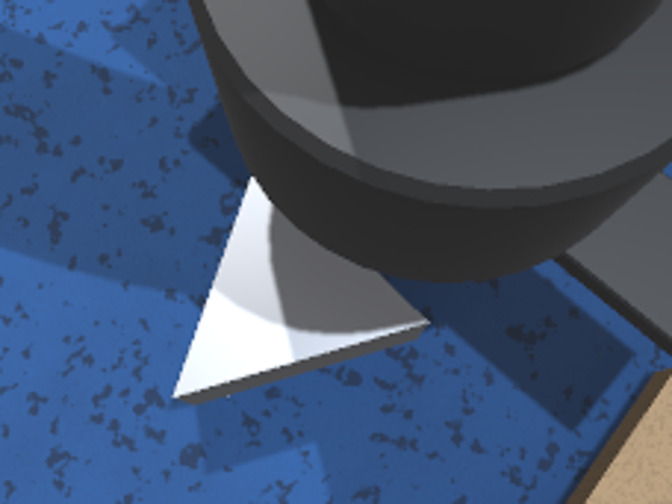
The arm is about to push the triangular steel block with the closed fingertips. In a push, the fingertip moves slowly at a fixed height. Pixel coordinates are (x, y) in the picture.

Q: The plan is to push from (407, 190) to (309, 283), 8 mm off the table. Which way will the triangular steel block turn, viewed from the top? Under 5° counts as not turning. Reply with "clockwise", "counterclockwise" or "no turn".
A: no turn
